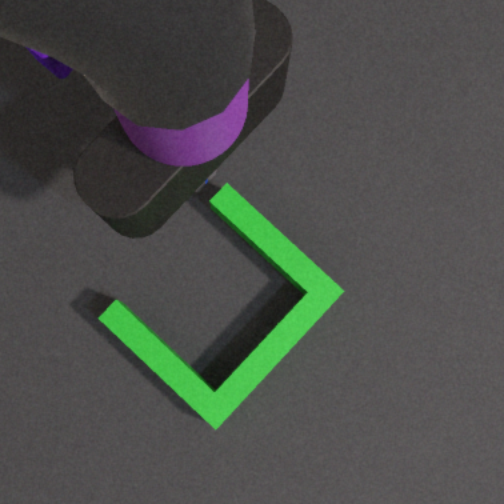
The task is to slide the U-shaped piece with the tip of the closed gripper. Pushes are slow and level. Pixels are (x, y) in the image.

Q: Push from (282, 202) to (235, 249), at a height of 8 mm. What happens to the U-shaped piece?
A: It slides, and turns counterclockwise by about 15° (seen from above).
